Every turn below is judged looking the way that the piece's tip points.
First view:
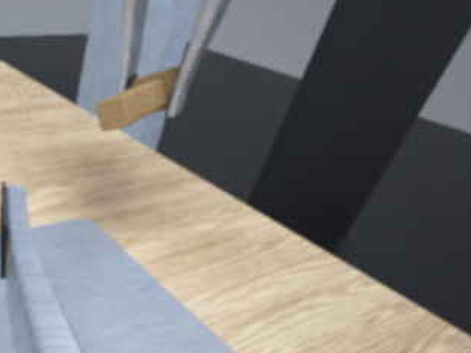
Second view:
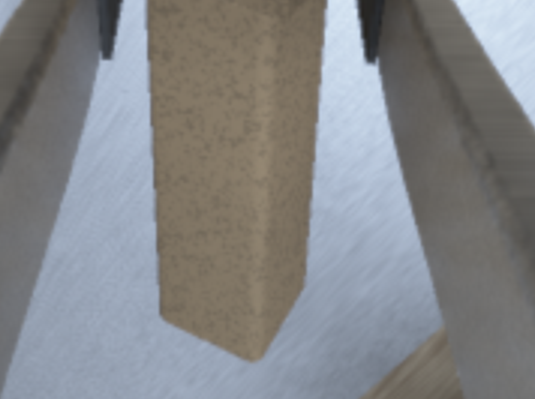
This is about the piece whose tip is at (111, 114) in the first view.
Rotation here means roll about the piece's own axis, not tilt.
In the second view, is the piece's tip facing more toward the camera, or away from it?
away
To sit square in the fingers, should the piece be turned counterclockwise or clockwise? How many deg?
28.2° counterclockwise
